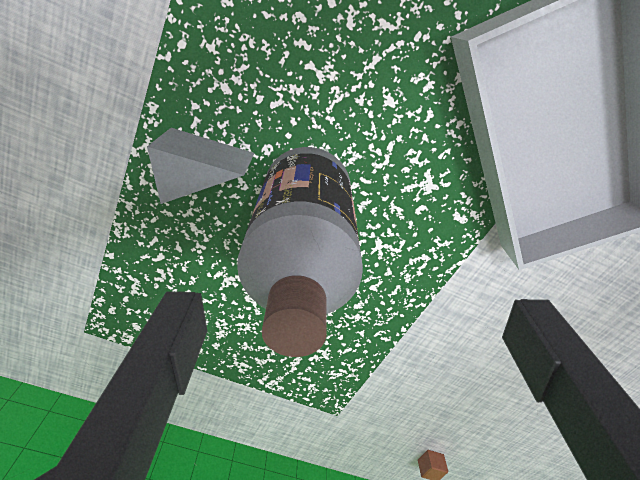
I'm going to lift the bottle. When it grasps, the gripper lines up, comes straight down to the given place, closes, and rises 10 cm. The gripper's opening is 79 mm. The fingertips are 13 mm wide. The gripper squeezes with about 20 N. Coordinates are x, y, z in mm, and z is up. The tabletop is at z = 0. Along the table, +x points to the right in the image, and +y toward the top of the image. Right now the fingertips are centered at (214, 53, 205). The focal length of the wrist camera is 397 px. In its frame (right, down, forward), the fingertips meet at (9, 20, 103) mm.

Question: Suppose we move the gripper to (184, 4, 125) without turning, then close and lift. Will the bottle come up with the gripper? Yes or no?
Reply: Yes

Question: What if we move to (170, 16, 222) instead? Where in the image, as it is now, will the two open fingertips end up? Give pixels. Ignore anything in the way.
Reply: (48, 455) and (338, 461)

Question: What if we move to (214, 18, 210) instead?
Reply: (217, 413) and (485, 419)

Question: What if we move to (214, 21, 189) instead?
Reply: (231, 351) and (465, 356)
